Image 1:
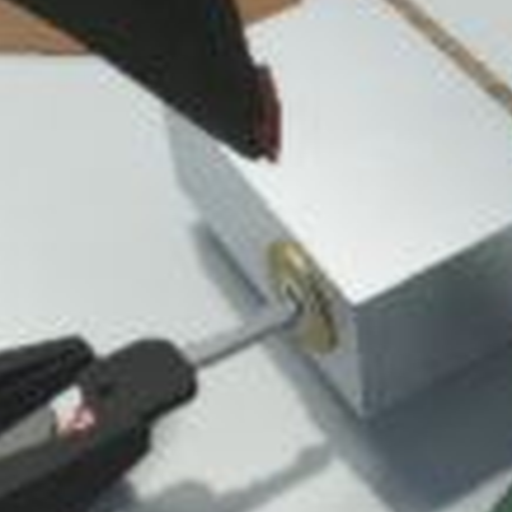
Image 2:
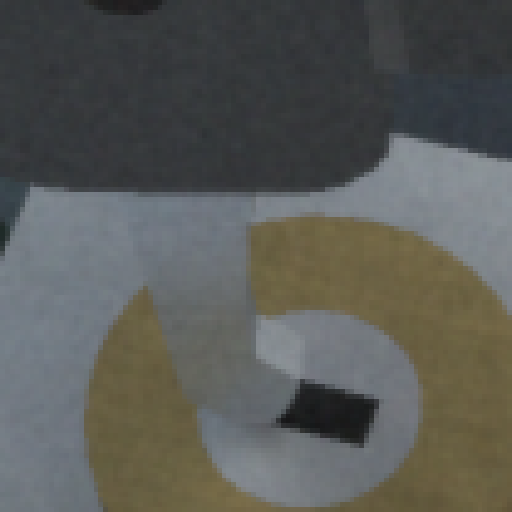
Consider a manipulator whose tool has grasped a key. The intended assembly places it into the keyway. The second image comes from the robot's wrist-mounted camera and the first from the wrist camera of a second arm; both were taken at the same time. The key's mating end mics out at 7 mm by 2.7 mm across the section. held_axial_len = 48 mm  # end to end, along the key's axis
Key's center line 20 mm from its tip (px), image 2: [204, 227]
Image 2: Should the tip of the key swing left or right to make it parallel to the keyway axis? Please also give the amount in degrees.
1 degree left
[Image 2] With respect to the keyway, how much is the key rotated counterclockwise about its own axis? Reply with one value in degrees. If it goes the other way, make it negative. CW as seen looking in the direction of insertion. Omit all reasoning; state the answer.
14
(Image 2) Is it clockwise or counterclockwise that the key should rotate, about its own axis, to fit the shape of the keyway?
Clockwise
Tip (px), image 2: [256, 402]
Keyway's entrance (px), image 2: [310, 408]
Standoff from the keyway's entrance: 1.3 mm
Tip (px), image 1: [297, 307]
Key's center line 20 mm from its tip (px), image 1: [213, 347]
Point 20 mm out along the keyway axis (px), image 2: [271, 222]
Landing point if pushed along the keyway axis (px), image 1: [302, 305]
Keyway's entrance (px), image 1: [296, 300]
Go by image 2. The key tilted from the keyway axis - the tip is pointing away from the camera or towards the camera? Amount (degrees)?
2 degrees away
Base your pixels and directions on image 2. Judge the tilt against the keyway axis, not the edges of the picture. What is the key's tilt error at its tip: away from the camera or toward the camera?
The tip is off by 2° away from the camera.
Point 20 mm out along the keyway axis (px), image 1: [213, 341]
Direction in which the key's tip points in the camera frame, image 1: [0.82, -0.39, 0.41]
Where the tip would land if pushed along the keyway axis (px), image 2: [258, 413]
